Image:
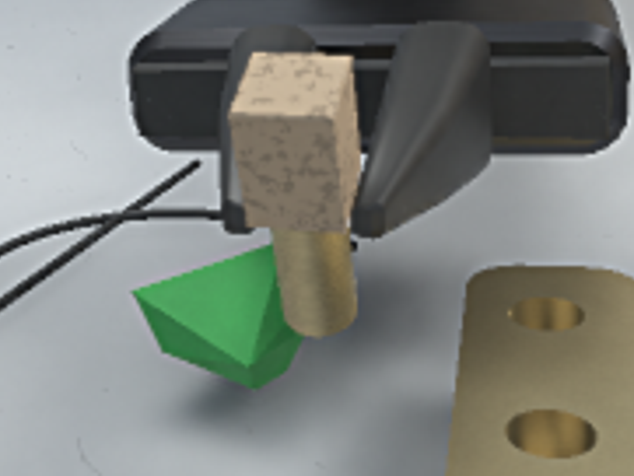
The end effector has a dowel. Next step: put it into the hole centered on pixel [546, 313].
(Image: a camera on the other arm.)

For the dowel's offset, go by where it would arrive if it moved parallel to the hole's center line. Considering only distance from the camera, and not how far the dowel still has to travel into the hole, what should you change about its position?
Move it farther from the camera

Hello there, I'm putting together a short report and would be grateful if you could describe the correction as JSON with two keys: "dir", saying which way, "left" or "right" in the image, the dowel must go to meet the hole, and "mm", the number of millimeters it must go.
{"dir": "right", "mm": 41.7}

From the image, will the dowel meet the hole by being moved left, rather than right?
No

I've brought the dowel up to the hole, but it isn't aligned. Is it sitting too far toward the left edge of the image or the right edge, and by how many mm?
The left edge, 41.7 mm

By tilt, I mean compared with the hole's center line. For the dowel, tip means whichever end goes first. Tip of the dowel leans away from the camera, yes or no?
Yes
